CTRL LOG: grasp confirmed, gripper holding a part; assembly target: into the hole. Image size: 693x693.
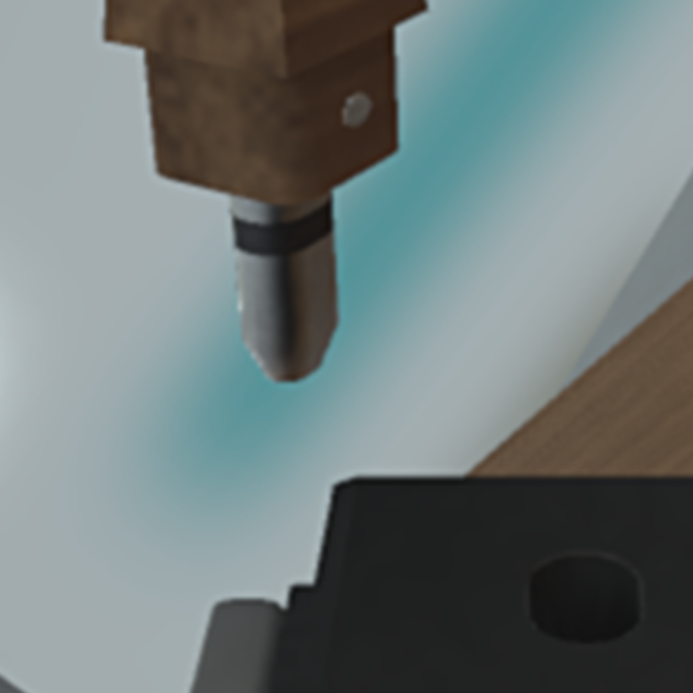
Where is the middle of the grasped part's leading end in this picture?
[293, 368]
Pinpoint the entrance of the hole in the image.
[584, 595]
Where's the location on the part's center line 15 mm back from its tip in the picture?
[280, 178]
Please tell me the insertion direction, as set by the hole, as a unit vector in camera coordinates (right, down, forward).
[0.00, 0.90, 0.43]
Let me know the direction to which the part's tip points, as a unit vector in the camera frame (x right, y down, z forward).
[0.00, 0.90, 0.43]
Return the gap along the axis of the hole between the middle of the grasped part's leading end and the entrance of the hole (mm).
1.7
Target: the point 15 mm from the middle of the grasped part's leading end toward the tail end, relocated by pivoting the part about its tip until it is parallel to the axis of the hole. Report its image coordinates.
[280, 178]
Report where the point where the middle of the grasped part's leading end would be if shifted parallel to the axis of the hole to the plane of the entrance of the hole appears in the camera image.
[295, 388]
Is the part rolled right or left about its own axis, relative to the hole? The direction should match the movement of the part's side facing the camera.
left
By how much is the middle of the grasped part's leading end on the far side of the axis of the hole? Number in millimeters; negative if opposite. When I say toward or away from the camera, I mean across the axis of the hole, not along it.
26.8
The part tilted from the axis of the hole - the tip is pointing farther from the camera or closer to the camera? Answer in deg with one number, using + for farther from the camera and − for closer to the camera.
0
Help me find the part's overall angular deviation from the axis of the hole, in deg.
0
